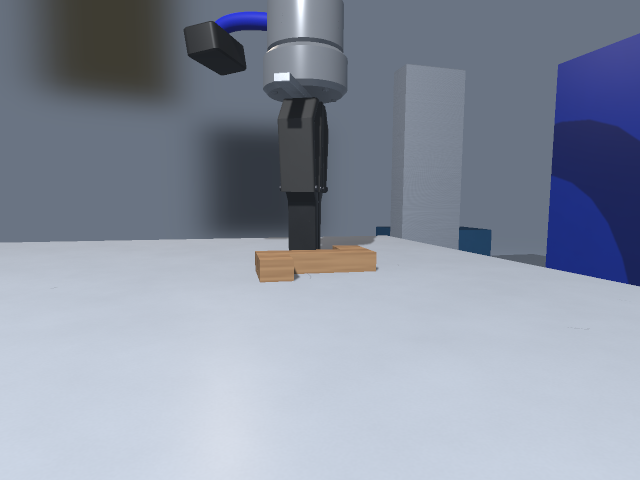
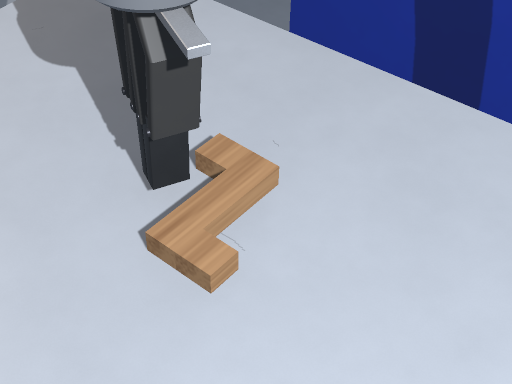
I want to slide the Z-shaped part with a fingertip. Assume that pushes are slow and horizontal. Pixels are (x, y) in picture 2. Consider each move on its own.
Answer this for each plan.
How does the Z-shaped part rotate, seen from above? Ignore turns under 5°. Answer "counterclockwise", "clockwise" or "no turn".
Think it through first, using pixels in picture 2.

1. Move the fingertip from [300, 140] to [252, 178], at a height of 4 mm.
Center of mass: [215, 206]
Looking along the push, its line passes 1 mm right of the center of mass.
That leaves almost no lever to turn it.
Answer: no turn

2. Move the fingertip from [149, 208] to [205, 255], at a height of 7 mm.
Center of mass: [215, 206]
Looking along the push, its line passes 29 mm right of the center of mass.
Pushing on the right turns it counterclockwise.
Answer: counterclockwise
